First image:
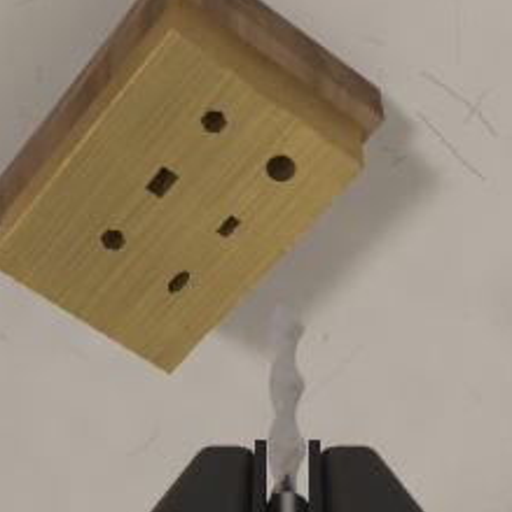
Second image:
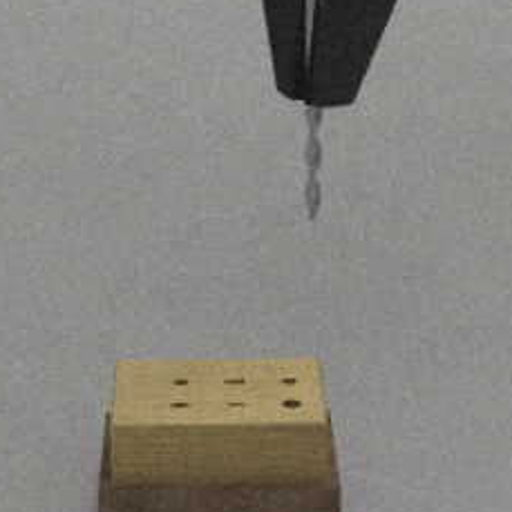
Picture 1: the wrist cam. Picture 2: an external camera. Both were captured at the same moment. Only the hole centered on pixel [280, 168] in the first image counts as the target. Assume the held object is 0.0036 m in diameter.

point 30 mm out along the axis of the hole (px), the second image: [292, 273]
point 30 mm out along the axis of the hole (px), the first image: [279, 291]
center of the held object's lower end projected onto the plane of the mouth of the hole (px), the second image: [310, 399]
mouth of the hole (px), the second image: [291, 403]
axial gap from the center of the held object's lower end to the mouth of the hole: 41 mm
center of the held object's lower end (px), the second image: [312, 217]
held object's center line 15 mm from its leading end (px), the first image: [287, 408]
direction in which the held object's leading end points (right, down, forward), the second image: [0.00, 0.95, 0.32]
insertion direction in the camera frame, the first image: [0.00, -0.47, 0.88]
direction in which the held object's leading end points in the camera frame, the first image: [0.00, -0.47, 0.88]
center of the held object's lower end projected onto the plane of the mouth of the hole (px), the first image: [287, 138]
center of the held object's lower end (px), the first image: [287, 316]
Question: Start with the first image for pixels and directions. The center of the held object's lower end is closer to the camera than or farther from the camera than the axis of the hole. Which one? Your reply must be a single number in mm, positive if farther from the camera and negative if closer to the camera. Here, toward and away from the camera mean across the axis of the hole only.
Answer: -5
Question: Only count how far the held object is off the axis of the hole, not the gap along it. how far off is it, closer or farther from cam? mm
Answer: closer, 5 mm
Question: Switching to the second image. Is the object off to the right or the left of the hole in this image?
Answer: The right
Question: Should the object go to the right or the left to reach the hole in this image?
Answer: The left
